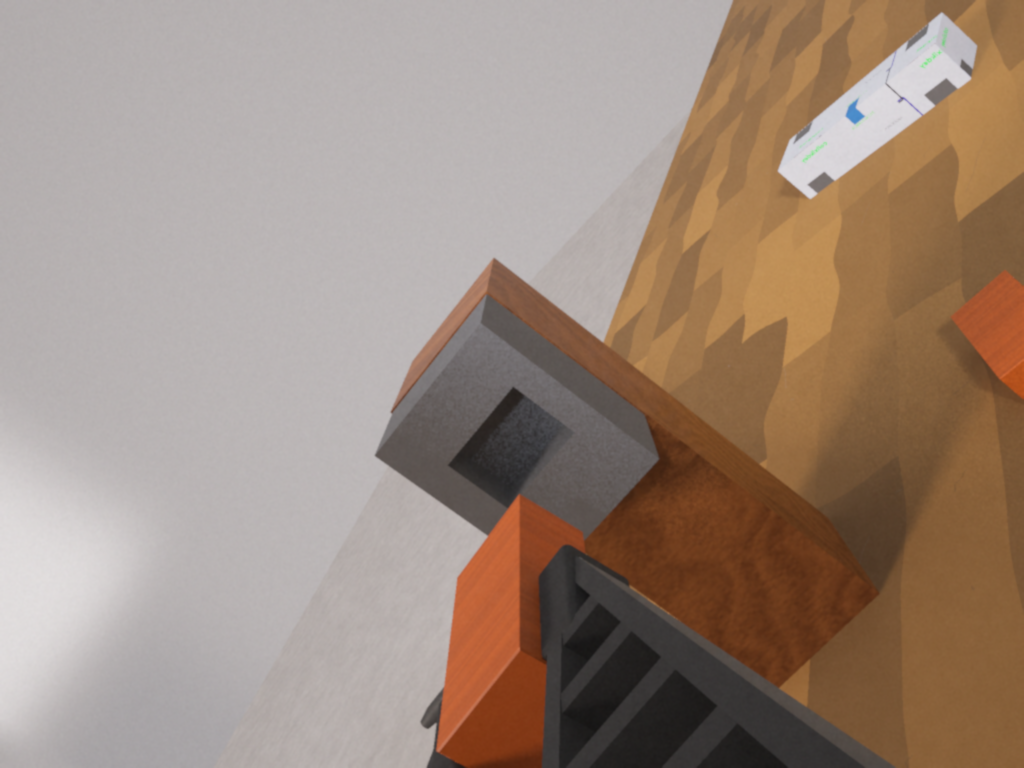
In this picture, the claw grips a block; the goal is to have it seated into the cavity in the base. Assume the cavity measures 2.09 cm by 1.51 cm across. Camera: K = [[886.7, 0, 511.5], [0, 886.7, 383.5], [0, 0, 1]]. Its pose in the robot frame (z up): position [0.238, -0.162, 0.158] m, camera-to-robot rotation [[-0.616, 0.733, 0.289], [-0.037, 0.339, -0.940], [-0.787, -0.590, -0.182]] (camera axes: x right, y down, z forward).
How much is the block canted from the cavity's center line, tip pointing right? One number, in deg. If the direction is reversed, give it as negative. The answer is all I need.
-1

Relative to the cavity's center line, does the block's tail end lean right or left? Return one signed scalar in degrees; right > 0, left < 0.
1

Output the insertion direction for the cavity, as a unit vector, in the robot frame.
[0.03, -1.00, 0.00]

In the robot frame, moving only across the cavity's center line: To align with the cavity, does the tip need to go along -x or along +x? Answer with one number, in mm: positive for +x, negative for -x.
0.9

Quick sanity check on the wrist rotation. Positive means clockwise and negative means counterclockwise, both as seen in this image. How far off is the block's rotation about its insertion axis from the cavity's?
-5°

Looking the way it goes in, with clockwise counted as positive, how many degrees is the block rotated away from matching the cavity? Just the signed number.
-5

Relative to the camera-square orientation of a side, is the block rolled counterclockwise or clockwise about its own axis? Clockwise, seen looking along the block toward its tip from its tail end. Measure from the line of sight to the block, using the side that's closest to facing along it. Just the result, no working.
Clockwise

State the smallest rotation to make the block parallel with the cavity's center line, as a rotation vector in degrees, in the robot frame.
[1, 0, 0]
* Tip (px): [519, 554]
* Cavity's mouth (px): [510, 449]
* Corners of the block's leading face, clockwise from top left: [519, 493], [582, 531], [519, 612], [457, 576]
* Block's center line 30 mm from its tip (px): [519, 682]
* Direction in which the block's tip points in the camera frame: [0.01, -0.34, 0.94]
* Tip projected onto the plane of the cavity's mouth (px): [521, 452]
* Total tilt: 1 degree
